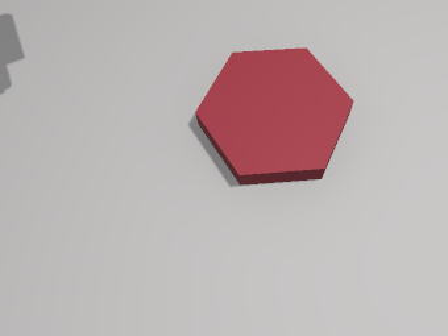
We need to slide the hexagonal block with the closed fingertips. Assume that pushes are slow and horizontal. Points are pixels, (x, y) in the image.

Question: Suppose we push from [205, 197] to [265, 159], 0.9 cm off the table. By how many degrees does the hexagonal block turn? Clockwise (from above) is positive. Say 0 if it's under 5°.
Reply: -11
